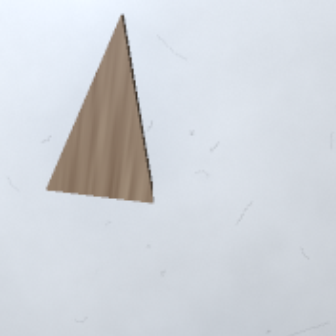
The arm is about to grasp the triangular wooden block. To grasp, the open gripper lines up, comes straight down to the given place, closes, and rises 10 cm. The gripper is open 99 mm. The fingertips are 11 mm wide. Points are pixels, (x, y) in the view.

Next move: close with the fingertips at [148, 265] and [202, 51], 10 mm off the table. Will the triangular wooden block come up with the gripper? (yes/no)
no
